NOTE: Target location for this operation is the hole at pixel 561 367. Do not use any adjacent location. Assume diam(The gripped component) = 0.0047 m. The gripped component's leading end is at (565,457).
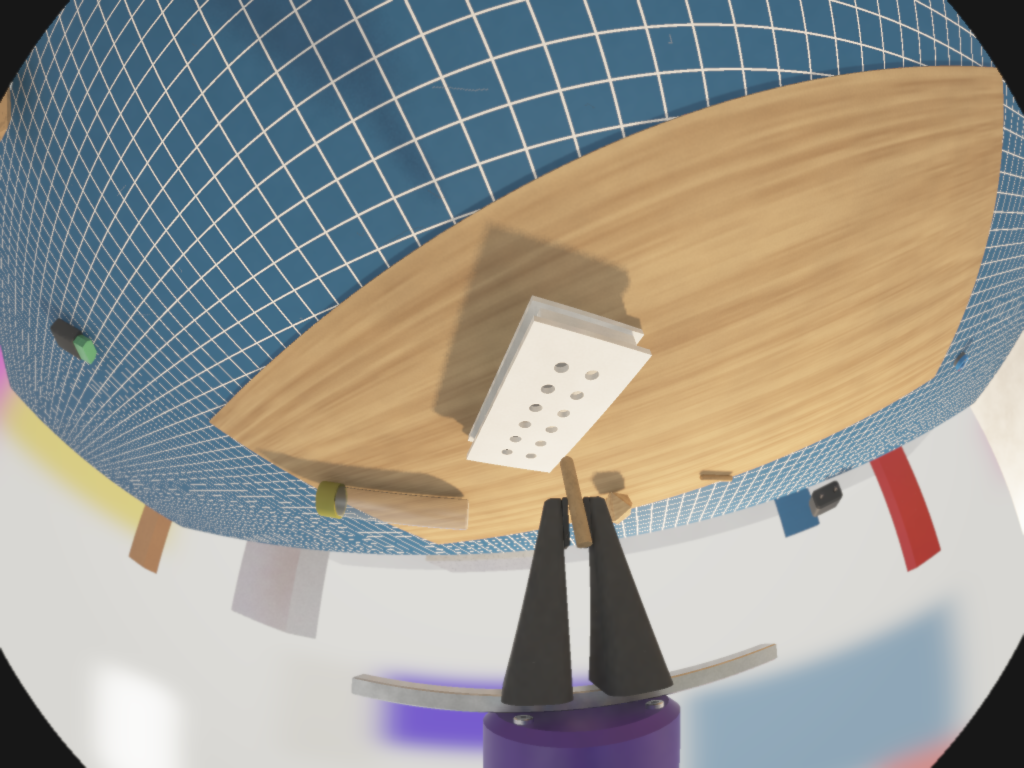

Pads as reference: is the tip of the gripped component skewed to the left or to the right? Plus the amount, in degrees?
left, 4.6 degrees

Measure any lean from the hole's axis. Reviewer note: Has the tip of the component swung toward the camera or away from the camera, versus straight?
The tip has swung 7.3° away from the camera.

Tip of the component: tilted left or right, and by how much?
Left by 6.0°

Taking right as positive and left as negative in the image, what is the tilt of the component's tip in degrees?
-6.0°

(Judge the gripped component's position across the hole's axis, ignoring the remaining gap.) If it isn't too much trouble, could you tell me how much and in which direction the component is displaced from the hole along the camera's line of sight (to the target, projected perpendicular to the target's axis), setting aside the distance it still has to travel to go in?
19.3 mm away from the camera

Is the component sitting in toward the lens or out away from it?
out

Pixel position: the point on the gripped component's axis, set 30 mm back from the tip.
(582,535)

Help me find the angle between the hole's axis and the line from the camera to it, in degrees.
47.2 degrees

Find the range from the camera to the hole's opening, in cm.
12.4 cm

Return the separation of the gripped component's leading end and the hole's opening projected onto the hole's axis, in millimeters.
24.2 mm

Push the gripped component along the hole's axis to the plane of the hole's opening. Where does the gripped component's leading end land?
(559,402)
